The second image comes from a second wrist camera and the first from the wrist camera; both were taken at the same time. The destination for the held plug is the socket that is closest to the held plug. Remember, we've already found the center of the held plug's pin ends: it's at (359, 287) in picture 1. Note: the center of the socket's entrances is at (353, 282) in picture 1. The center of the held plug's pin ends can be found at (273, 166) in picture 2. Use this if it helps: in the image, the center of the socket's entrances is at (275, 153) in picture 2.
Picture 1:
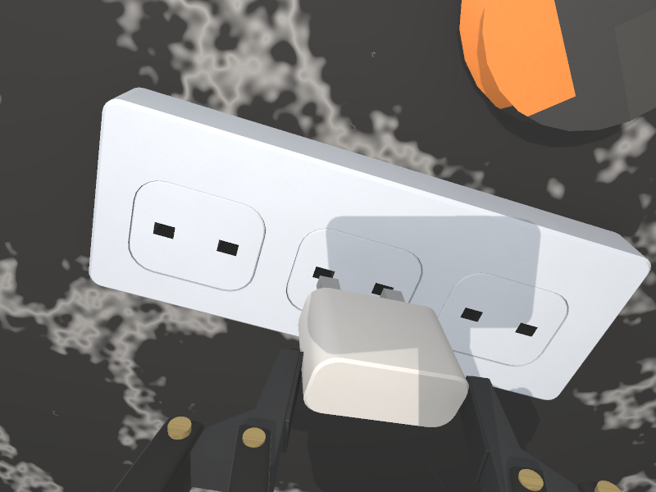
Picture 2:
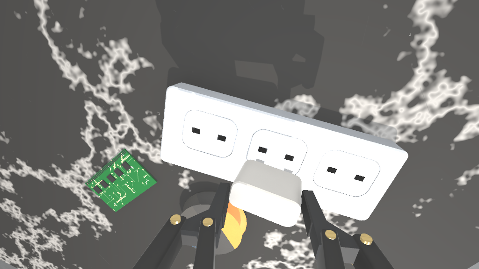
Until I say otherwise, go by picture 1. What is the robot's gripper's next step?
Swing the held plug's rear end 7 degrees left and 3 degrees to the near side, pivoting on its tip. Shift the held plug 2 mm left and 5 mm to the far side. Then slide it straight in.
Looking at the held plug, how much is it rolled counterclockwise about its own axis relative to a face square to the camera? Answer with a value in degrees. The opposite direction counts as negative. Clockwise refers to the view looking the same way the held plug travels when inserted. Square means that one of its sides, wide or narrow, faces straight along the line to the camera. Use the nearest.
-31
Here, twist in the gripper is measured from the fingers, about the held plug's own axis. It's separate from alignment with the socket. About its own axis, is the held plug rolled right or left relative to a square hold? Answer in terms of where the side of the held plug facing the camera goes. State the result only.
right
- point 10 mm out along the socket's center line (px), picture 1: (354, 298)
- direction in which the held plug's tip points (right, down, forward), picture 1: [-0.09, -0.50, 0.86]
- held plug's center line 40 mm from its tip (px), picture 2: (264, 198)
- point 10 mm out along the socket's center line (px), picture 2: (275, 159)
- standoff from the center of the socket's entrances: 11 mm
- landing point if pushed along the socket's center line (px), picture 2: (274, 159)
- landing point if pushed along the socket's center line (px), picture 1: (357, 270)
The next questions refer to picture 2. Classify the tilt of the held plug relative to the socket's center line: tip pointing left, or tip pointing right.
right
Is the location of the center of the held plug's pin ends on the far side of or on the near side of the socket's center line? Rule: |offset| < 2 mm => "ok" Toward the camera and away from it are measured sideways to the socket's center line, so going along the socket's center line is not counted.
far side
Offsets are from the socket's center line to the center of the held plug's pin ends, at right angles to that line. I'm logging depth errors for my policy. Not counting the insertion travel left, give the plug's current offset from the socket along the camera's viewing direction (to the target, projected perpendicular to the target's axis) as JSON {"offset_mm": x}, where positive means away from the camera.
{"offset_mm": 5}
